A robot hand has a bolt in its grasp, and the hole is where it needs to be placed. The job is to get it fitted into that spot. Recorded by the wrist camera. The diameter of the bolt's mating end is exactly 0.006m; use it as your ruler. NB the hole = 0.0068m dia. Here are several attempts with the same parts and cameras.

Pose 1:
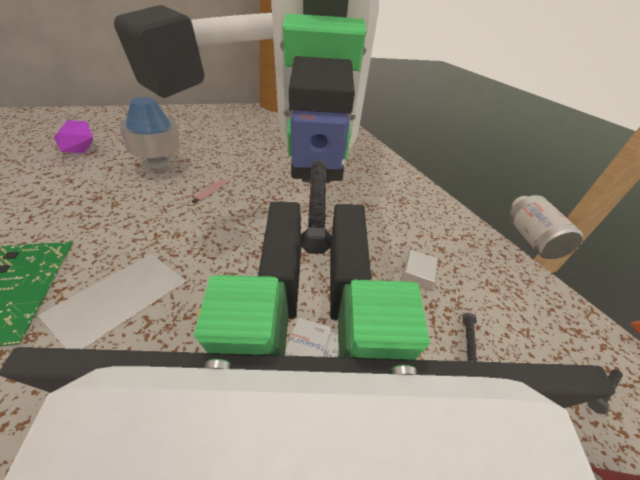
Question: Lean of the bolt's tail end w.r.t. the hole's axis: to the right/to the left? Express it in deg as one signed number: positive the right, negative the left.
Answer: 0
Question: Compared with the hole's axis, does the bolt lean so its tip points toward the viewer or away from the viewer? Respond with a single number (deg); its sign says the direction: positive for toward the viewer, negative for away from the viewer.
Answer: 0

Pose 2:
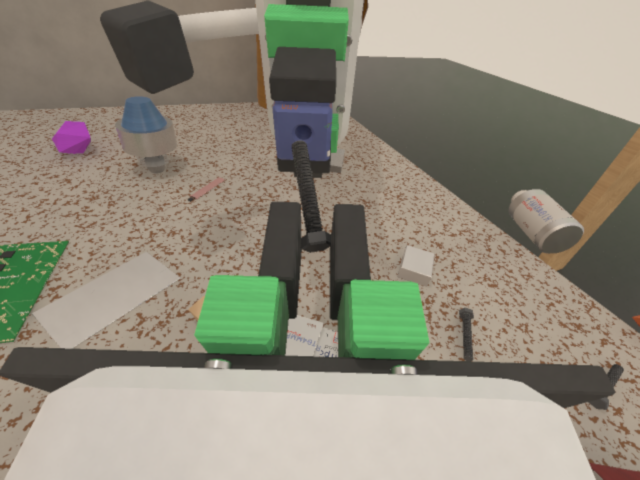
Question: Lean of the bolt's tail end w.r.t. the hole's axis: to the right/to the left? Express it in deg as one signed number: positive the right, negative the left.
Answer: 14
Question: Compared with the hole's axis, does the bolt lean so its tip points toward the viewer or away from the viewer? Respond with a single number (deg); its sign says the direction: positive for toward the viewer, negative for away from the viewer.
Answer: 17
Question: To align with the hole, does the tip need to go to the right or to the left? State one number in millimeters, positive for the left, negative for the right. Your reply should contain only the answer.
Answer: -1
